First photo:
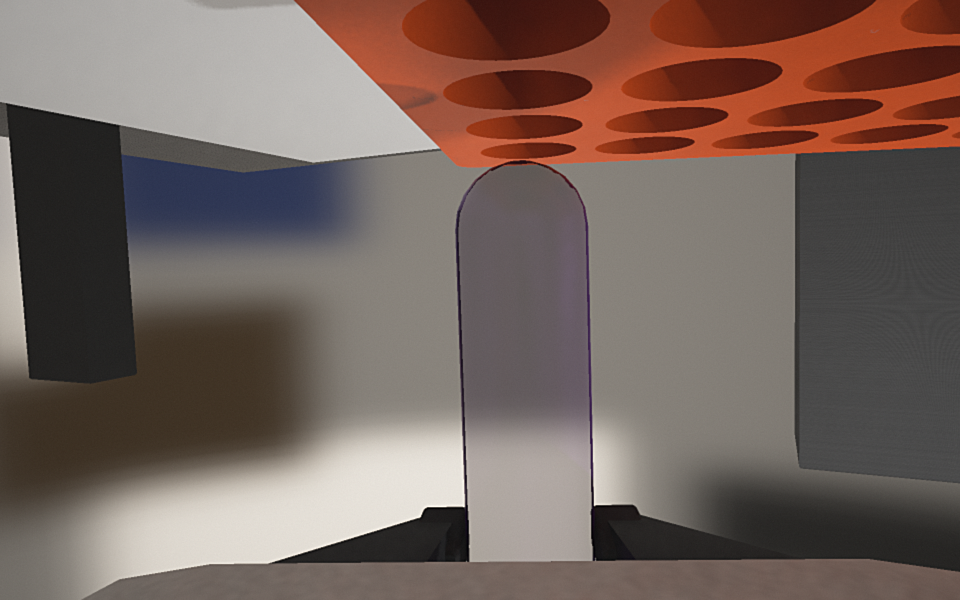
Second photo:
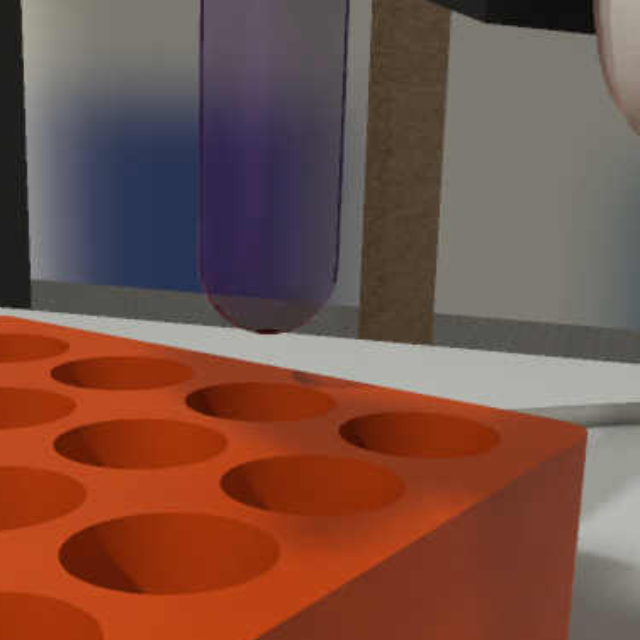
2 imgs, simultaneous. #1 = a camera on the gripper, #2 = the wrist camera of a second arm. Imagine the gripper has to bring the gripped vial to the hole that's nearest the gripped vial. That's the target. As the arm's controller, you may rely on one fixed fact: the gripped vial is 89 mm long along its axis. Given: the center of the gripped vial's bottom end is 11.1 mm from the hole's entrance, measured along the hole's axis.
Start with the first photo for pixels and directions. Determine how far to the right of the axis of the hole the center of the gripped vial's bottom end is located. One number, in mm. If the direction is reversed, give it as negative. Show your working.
Tip at (519,162), hole at (517,92)
Gap along the axis ≈ 11.1 mm
Pushed straight in, it lands at (517,90)
Its miss has a component of 0.3 px right
Scale that way ≈ 6.36 px/mm
Offset = 0.3 / 6.36 = 0.0 mm
Answer: 0.0

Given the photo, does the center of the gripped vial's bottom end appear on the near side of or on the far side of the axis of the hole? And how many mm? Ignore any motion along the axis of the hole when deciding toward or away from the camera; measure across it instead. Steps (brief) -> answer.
The first photo: tip at (519,162), hole at (517,92)
The second photo: tip at (267,331), hole at (261,401)
Let g be the gap along the axis, d the offset away from the first photo's camera, and s the offset to the right in the first photo
s ≈ 0.0 mm
In the first photo it looks 10.5 mm out along the axis: 0.97 g + 0.25 d = 10.5
In the second photo it looks 0.7 mm across the axis (right is positive): -0.79 d - 0.61 s = 0.7
Solving: g = 11.1 mm, d = -0.9 mm
Answer: Near side, 0.9 mm
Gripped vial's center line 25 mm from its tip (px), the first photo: (523,319)
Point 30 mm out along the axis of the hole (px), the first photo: (522,281)
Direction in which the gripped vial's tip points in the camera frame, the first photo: [-0.03, -1.00, -0.07]
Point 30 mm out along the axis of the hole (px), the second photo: (265,206)
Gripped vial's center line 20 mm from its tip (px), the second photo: (270,199)
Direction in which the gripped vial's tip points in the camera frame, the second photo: [-0.05, 0.96, 0.29]
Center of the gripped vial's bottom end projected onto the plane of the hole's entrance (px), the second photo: (265,402)
